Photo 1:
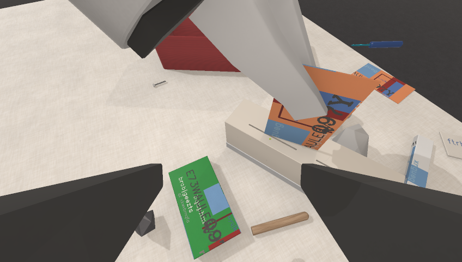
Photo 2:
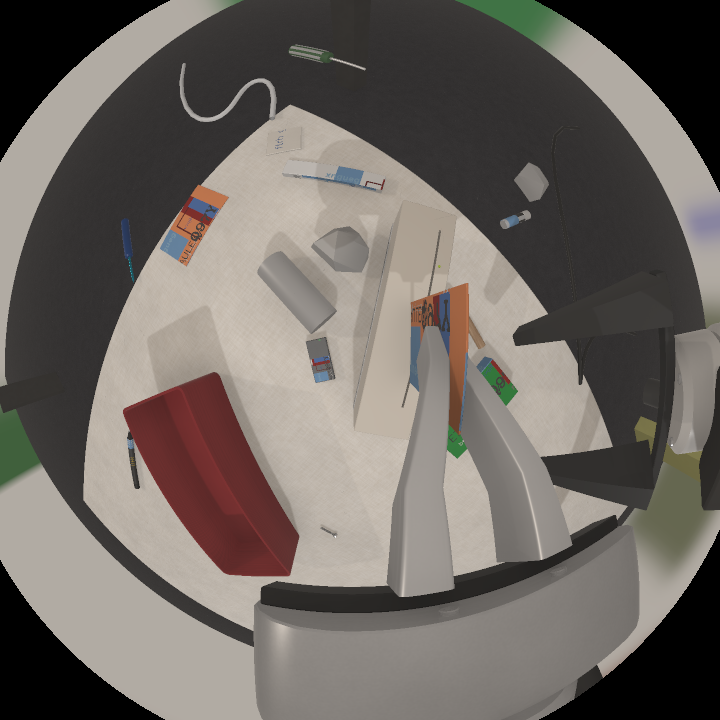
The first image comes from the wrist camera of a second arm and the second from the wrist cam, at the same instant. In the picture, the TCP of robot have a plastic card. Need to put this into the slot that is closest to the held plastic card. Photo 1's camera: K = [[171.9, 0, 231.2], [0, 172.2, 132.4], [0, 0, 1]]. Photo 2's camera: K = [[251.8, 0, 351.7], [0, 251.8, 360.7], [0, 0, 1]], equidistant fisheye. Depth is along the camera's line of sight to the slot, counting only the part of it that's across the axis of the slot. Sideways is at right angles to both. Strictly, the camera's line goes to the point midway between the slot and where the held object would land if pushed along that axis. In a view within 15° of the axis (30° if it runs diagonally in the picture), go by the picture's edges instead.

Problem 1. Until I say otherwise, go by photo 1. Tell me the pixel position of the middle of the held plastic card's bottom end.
(290, 141)
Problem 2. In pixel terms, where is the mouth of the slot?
(271, 136)
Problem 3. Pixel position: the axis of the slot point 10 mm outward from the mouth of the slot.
(273, 131)
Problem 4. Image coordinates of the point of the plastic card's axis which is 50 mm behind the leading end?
(307, 109)
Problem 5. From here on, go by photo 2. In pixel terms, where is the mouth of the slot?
(412, 370)
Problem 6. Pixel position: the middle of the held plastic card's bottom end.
(411, 342)
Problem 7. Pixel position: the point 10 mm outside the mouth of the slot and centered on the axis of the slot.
(415, 373)
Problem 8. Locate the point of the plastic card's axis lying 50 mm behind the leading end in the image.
(434, 350)
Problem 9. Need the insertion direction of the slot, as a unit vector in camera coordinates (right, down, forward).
[0.00, -0.15, 0.99]
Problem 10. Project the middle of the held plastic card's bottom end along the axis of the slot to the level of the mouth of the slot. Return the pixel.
(411, 342)
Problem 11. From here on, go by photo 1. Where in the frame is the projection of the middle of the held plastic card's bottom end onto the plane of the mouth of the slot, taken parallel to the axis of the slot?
(290, 141)
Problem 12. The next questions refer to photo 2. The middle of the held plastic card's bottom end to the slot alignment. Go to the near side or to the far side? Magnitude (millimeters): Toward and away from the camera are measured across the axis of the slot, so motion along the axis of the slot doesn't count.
Far side, 10.1 mm
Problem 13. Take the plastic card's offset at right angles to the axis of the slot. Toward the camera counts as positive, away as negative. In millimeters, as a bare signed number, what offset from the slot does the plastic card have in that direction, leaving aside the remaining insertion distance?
10.1
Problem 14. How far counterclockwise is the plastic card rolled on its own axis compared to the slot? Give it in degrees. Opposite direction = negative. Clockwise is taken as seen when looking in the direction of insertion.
12
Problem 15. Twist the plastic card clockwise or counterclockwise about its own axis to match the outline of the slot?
Clockwise
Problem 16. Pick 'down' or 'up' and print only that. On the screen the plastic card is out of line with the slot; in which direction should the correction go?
down
